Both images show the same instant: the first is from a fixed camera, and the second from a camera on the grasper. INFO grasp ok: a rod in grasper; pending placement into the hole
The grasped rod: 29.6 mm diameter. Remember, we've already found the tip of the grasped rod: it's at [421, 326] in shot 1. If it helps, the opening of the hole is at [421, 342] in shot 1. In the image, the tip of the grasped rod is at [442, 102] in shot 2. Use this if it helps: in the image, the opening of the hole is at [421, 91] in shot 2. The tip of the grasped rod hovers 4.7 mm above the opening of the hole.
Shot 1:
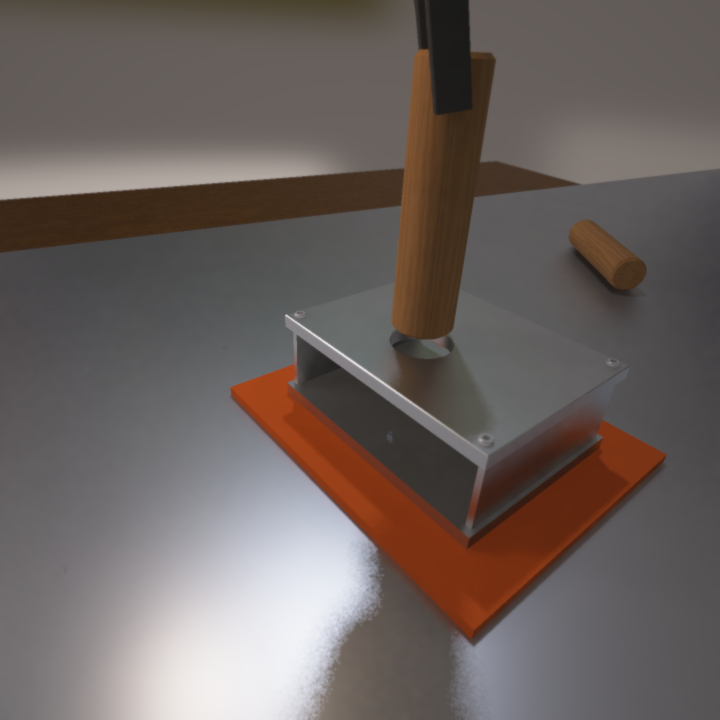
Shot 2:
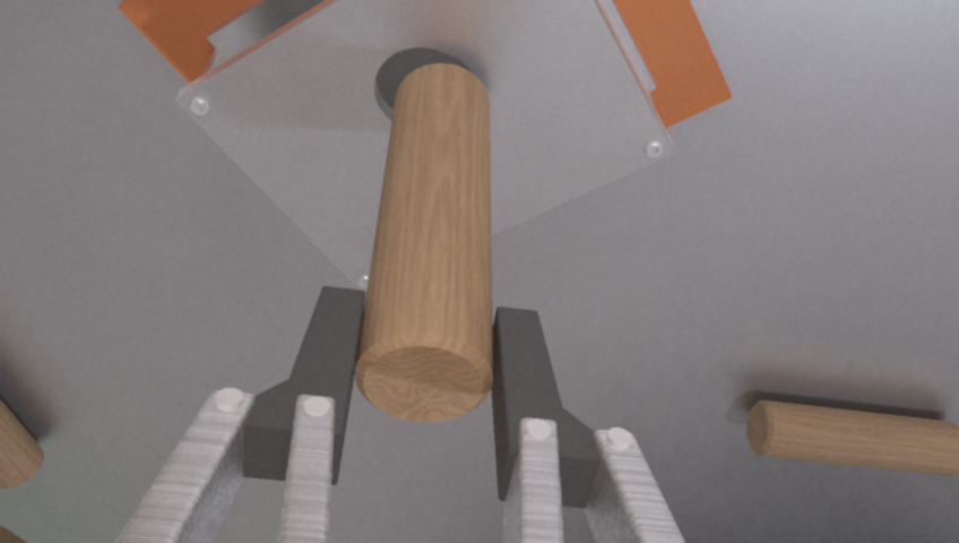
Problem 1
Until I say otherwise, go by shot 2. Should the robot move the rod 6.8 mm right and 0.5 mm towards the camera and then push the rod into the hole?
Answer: Not yet. That move goes the wrong way. Move the rod 6.8 mm left and 0.5 mm towards the camera. Then slide it straight in.
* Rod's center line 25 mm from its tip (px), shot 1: [427, 277]
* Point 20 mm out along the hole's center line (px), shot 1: [426, 303]
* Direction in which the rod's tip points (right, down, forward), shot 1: [-0.04, 0.86, 0.52]
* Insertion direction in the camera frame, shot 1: [-0.04, 0.86, 0.52]
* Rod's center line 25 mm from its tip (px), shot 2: [439, 148]
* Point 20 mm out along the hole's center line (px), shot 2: [418, 126]
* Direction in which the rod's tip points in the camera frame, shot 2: [0.00, -0.68, 0.73]
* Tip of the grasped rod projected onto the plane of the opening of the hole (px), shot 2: [443, 94]
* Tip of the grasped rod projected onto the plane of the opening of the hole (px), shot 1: [420, 335]
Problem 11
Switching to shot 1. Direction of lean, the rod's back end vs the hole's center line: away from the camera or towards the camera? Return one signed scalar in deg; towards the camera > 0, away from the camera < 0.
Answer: 0.0
